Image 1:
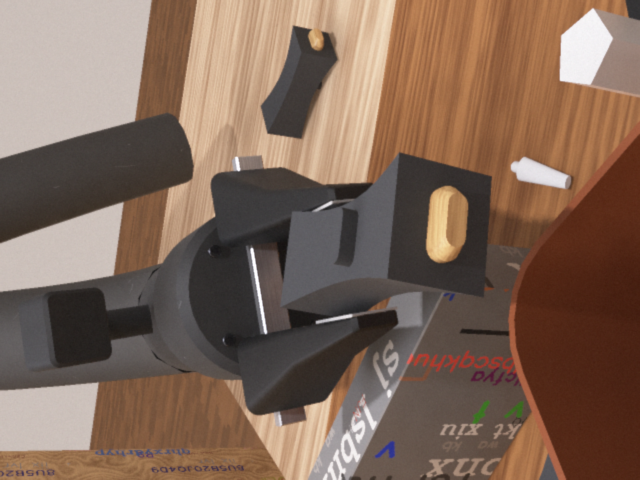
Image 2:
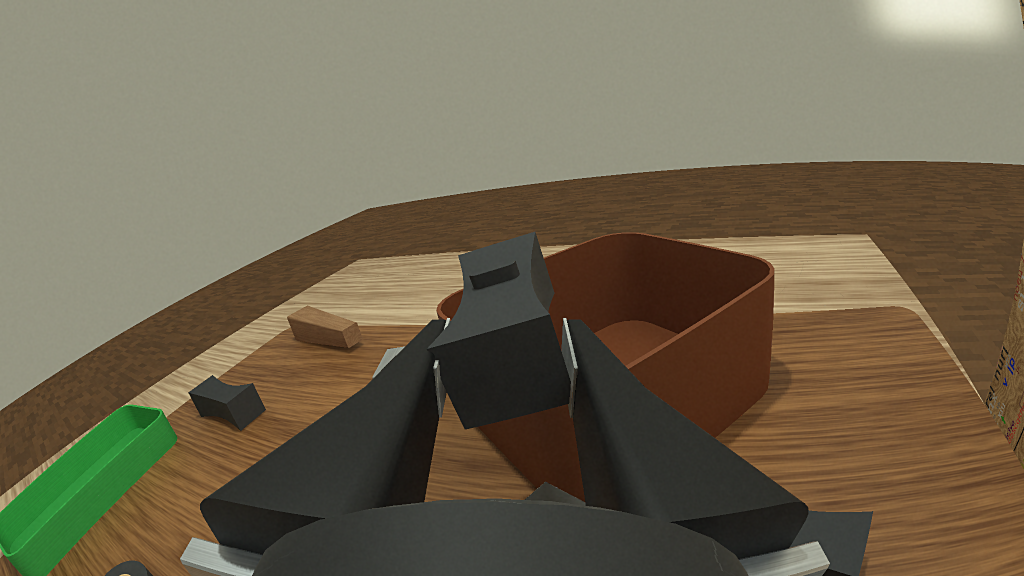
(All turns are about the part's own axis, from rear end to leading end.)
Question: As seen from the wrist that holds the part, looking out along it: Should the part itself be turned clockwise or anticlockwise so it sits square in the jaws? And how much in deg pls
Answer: 18° clockwise
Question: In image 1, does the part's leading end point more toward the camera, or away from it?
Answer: Toward
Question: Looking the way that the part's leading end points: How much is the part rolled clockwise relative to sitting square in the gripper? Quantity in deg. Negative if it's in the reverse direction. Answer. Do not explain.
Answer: -18
